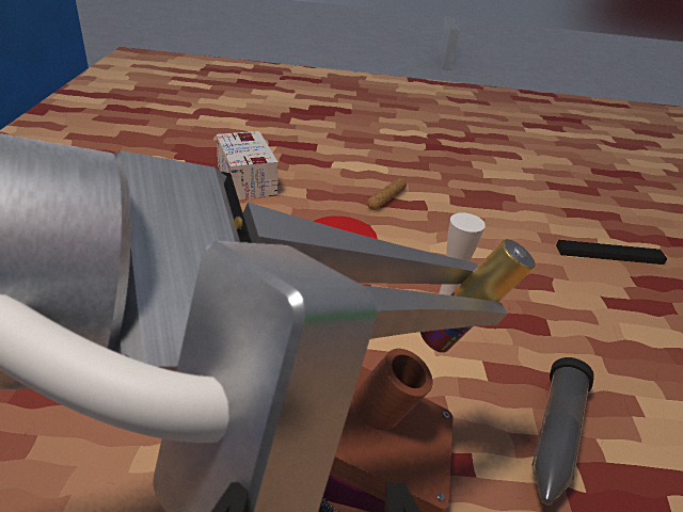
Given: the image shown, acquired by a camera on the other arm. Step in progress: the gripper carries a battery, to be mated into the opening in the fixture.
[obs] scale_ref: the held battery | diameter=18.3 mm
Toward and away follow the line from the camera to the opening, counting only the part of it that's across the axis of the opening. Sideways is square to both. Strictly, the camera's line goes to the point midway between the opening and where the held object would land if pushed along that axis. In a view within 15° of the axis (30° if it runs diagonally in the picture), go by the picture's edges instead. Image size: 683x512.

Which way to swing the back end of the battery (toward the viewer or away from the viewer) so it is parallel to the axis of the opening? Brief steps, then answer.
Tip at (434, 338)
50 mm back along its center line: (497, 275)
If it were straight, that would be at (492, 274)
The difference has a component of 2.7 px away from the viewer
At about 1.04 px/mm, that's 2.7 / 1.04 = 2.6 mm
Its back end leans asin(2.6 / 50) = 3° that way, so its tip points toward the viewer
=> Toward
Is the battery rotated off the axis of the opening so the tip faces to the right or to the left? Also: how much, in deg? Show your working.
Tip at (434, 338)
50 mm back along its center line: (497, 275)
If it were straight, that would be at (492, 274)
The difference has a component of 4.1 px to the right
At about 2.23 px/mm, that's 4.1 / 2.23 = 1.8 mm
Its back end leans asin(1.8 / 50) = 2° that way, so its tip points to the left
=> 2° left
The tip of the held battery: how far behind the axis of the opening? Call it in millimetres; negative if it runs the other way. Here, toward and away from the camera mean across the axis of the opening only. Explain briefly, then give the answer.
Tip at (434, 338), opening at (409, 371)
Gap along the axis ≈ 22.7 mm
Pushed straight in, it lands at (411, 362)
Its miss has a component of 8.0 px away from the viewer
Scale that way ≈ 1.23 px/mm
Offset = 8.0 / 1.23 = 6.5 mm
=> 6.5
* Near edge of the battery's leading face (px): (427, 345)
